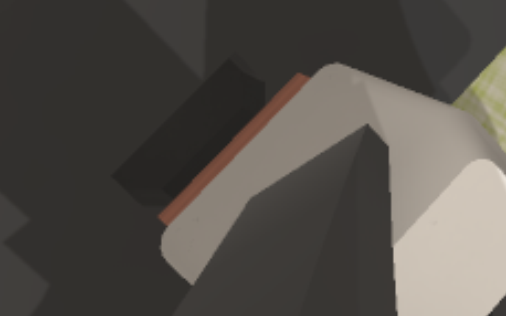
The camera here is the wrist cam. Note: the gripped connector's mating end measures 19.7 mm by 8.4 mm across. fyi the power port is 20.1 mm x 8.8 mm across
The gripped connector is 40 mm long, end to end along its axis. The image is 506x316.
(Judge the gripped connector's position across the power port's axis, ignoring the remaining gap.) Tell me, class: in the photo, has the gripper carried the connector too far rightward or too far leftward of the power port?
It has carried it too far leftward.

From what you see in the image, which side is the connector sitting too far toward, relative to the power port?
The left

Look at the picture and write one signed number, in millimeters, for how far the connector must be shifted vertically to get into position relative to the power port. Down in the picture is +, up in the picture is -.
+2 mm

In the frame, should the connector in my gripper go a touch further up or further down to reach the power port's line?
down

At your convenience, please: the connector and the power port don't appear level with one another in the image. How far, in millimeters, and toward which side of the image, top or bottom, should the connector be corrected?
Toward the bottom, 2 mm
